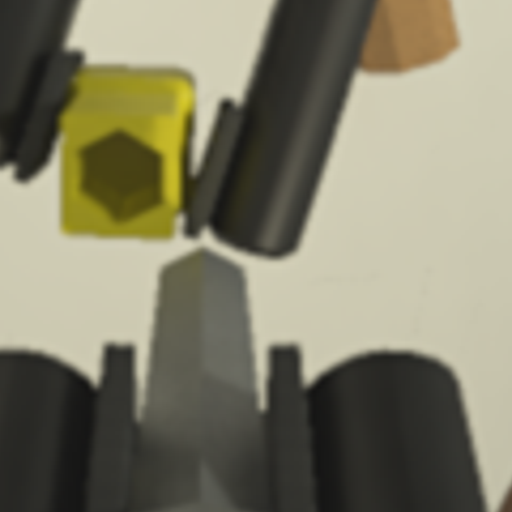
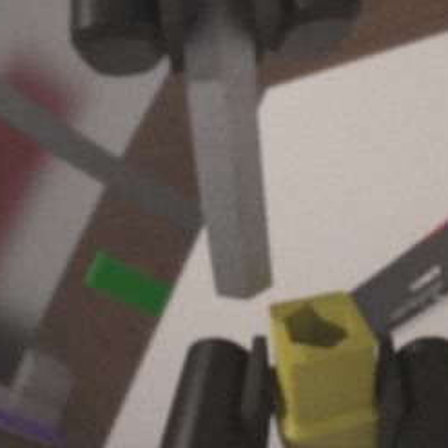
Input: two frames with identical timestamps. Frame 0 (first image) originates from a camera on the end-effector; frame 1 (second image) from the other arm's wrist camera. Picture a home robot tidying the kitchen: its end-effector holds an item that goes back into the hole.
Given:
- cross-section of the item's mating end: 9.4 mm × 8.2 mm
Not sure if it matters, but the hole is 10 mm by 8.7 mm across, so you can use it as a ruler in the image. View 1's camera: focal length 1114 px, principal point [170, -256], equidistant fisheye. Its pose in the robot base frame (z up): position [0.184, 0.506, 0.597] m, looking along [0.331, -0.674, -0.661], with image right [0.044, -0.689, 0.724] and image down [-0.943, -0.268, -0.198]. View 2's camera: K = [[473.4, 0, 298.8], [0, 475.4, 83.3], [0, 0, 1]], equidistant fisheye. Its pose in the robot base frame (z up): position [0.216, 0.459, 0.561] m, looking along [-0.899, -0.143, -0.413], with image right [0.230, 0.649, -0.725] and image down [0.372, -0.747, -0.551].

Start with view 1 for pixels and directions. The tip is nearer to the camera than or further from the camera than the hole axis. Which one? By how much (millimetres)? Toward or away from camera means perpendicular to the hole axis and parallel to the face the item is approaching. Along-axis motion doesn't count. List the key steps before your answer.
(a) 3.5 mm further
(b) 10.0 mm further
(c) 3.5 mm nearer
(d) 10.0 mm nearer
View 1: tip at [202, 288], hole at [118, 177]
View 2: tip at [242, 284], hole at [319, 324]
Let g be the gap along the axis, d the offset away from view 1's camera, and s the offset to the right in view 1
s ≈ 9.4 mm
In view 1 it looks 8.2 mm out along the axis: 0.25 g + 0.95 d - 0.16 s = 8.2
In view 2 it looks 6.1 mm out along the axis: 0.76 g + 0.65 d - 0.1 s = 6.1
Solving: g = 0.7 mm, d = 10.0 mm
Answer: b

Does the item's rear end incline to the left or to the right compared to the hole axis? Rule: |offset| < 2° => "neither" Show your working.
Tip at [202, 288]
30 mm back along its center line: [201, 422]
If it were straight, that would be at [201, 422]
The difference has a component of 0.0 px to the right
At about 14.07 px/mm, that's 0.0 / 14.07 = 0.0 mm
Its rear end leans asin(0.0 / 30) = 0° that way
Answer: neither

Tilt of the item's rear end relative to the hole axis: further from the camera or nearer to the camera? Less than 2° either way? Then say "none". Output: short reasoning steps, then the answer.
Tip at [202, 288]
30 mm back along its center line: [201, 422]
If it were straight, that would be at [201, 422]
The difference has a component of 0.0 px nearer to the camera
At about 11.9 px/mm, that's 0.0 / 11.9 = 0.0 mm
Its rear end leans asin(0.0 / 30) = 0° that way
Answer: none

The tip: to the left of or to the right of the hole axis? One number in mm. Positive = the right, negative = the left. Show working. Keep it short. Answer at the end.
Tip at [202, 288], hole at [118, 177]
Gap along the axis ≈ 0.6 mm
Pushed straight in, it lands at [202, 285]
Its miss has a component of 97.7 px to the right
Scale that way ≈ 10.4 px/mm
Offset = 97.7 / 10.4 = 9.4 mm
Answer: 9.4
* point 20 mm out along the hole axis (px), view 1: [99, 237]
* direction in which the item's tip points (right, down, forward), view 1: [0.03, 0.14, 0.99]
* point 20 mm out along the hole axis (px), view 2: [312, 185]
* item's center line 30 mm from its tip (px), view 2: [220, 80]
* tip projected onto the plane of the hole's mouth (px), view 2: [243, 288]
